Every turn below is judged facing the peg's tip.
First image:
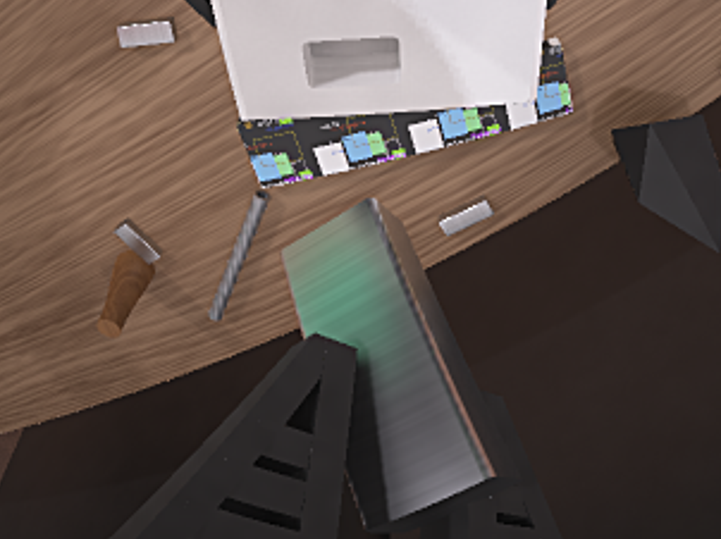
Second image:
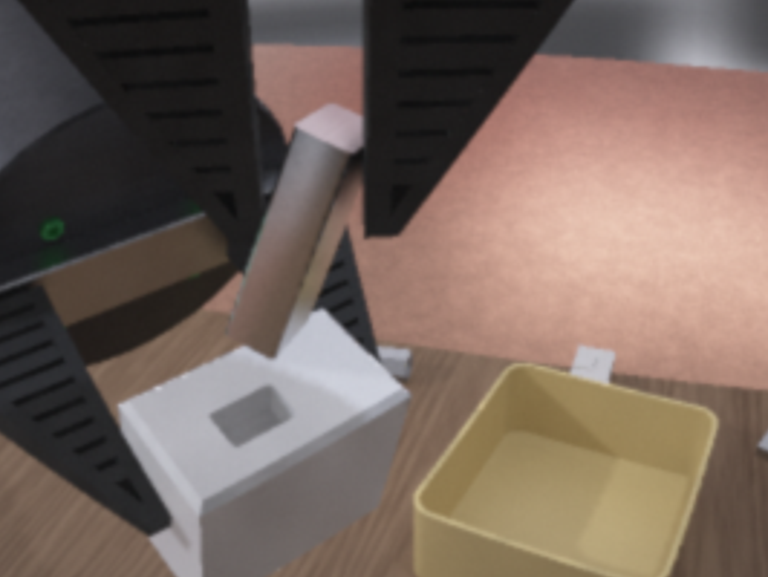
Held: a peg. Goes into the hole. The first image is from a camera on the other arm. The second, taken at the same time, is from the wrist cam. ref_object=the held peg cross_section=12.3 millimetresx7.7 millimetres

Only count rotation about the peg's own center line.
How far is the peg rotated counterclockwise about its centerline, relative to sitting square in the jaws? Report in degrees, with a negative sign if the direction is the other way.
25

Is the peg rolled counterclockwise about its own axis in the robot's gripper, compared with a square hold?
Yes
